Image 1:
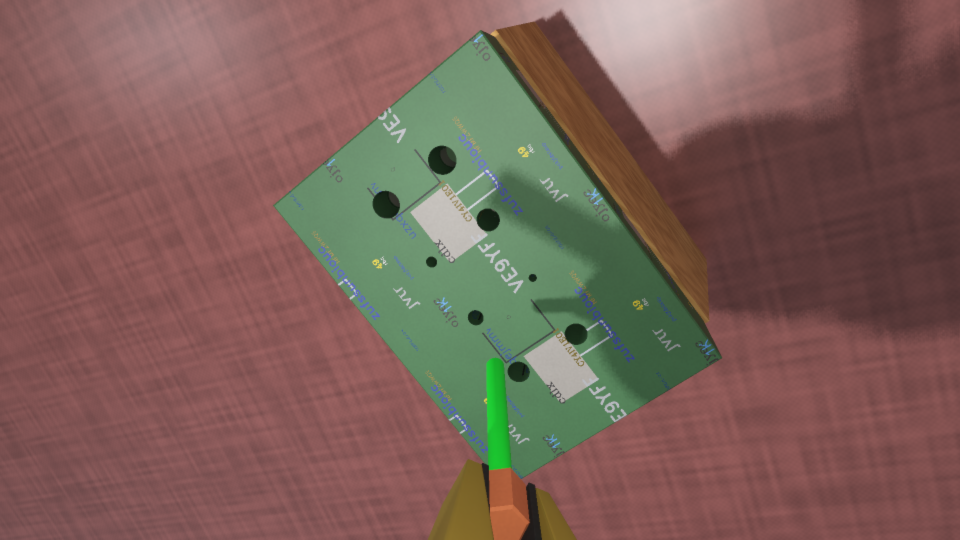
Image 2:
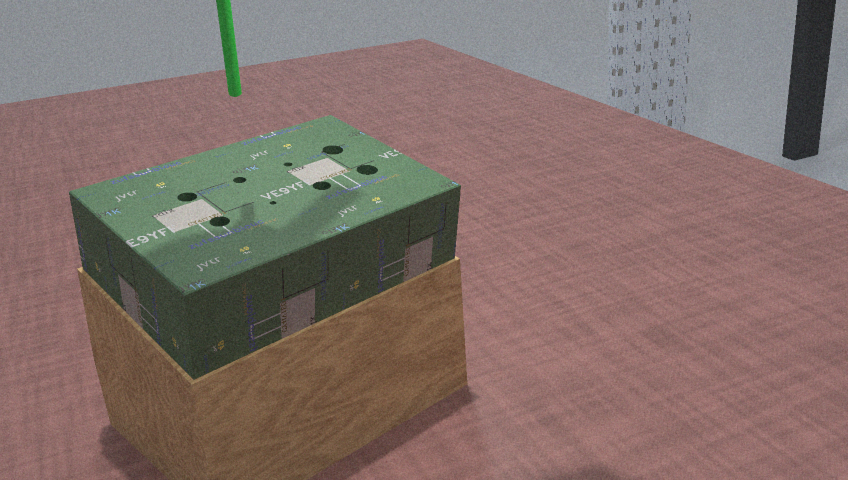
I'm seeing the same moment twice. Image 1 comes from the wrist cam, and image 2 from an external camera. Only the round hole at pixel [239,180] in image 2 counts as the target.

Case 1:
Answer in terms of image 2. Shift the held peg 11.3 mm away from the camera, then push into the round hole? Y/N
No. Swing the held peg's back end 3.2° right and 7.6° away from the camera, pivoting on its tip. Then make that move, and push it straight in.
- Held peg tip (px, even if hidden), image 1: x=495, y=365
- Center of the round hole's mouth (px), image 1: x=475, y=317
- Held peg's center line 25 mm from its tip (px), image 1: x=497, y=413
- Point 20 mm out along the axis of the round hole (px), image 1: x=466, y=340
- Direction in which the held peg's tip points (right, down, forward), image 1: [0.00, -0.31, 0.95]
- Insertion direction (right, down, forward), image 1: [0.14, -0.27, 0.95]
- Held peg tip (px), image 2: x=235, y=94
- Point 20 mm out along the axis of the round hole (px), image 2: x=236, y=134
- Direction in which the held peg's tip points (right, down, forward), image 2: [-0.03, 0.77, 0.64]
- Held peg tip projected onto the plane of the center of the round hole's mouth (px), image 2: x=241, y=193
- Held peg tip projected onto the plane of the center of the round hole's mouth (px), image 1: x=509, y=314
